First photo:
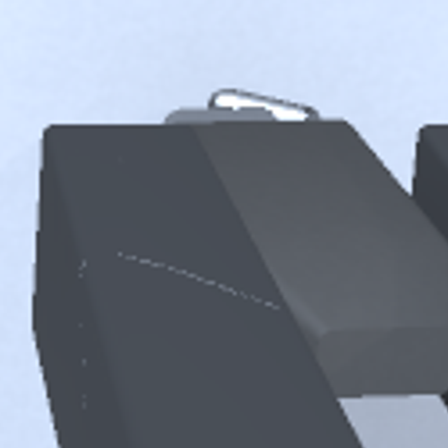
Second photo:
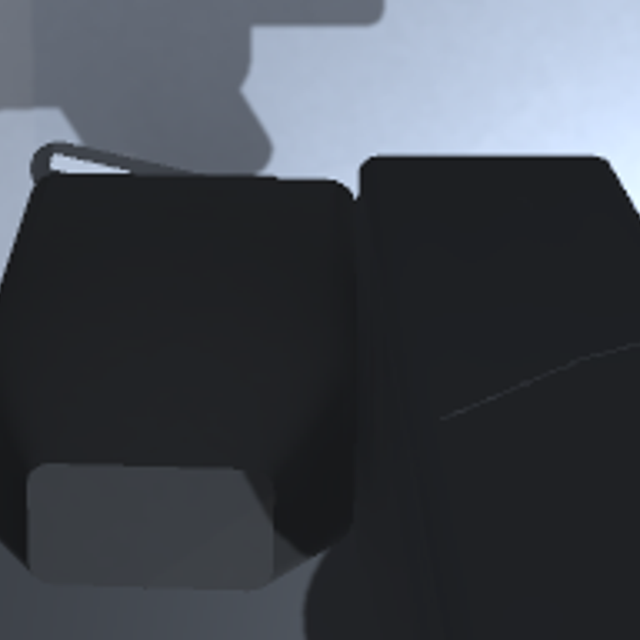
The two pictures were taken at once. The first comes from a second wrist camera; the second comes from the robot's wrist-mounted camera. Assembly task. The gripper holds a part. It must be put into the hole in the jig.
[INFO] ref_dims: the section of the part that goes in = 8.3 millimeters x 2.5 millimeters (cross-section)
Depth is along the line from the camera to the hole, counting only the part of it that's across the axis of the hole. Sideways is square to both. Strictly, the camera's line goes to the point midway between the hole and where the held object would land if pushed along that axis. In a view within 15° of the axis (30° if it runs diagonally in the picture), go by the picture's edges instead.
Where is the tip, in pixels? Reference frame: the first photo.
(218, 122)
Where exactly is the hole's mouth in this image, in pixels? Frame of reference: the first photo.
(264, 114)
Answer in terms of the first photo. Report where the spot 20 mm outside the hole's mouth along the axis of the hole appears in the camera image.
(347, 246)
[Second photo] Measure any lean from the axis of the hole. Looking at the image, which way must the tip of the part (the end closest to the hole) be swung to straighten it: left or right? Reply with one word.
left
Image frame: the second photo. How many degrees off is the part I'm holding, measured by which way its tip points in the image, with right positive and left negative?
4°
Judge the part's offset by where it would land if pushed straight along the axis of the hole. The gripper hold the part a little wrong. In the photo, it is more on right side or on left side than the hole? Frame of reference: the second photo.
Right side
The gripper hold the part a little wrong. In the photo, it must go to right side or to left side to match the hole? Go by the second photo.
Left side
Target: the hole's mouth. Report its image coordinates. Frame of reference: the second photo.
(120, 183)
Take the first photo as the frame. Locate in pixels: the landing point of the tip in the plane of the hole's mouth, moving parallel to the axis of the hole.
(213, 113)
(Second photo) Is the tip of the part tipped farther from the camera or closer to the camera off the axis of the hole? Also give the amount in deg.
farther, 1°
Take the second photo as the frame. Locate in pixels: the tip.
(202, 196)
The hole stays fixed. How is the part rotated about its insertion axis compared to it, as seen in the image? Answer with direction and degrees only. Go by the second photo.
counterclockwise 14 degrees
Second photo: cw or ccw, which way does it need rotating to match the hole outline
cw
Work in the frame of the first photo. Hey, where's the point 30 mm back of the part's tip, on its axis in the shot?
(374, 346)
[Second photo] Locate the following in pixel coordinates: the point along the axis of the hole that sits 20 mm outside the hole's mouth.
(110, 373)
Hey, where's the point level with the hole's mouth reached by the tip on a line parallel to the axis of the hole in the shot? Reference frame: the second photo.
(202, 184)
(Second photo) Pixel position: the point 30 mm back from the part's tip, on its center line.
(154, 503)
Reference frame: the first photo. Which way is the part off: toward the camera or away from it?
Toward the camera, 2 mm.
